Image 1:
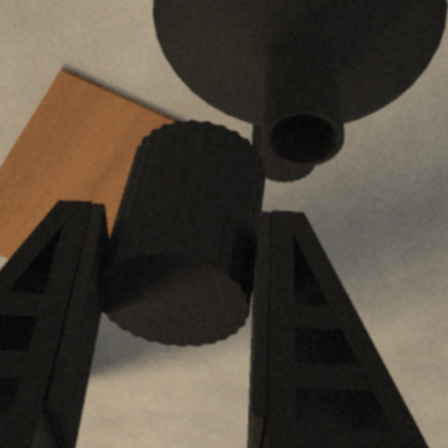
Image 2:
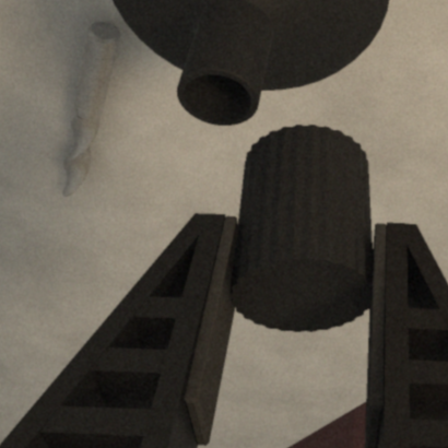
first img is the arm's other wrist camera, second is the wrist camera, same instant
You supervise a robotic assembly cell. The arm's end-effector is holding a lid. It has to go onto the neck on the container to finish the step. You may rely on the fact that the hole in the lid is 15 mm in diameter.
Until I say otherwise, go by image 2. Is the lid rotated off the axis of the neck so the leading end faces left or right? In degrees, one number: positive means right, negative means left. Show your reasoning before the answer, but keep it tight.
Leading end at (307, 166)
20 mm back along its center line: (303, 272)
If it were straight, that would be at (293, 271)
The difference has a component of 9.8 px right
At about 6.89 px/mm, that's 9.8 / 6.89 = 1.4 mm
Its back end leans asin(1.4 / 20) = 4° that way, so its leading end points left
Answer: -4
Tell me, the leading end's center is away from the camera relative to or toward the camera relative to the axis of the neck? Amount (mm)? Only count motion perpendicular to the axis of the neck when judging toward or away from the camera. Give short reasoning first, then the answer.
Image 2: leading end at (307, 166), neck at (217, 99)
Image 1: leading end at (200, 168), neck at (303, 139)
Let g be the gap along the axis, d the offset away from image 2's camera, and s the offset to the right in image 2
s ≈ 16.7 mm
In image 2 it looks 7.2 mm out along the axis: 0.72 g + 0.69 d - 0.06 s = 7.2
In image 1 it looks 4.0 mm out along the axis: 0.7 g - 0.68 d - 0.21 s = 4.0
Solving: g = 11.1 mm, d = 0.3 mm
Answer: away, 0.3 mm
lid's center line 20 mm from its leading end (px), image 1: (177, 277)
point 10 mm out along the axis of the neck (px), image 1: (304, 184)
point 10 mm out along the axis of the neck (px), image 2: (206, 142)
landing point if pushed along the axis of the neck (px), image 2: (313, 118)
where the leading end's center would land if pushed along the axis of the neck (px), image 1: (205, 119)
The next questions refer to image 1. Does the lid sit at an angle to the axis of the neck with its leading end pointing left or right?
right
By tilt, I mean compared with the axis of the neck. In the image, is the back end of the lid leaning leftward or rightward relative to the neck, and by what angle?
Leftward, 4°
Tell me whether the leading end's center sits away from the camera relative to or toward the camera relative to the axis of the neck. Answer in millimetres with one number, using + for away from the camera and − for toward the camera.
-3.9
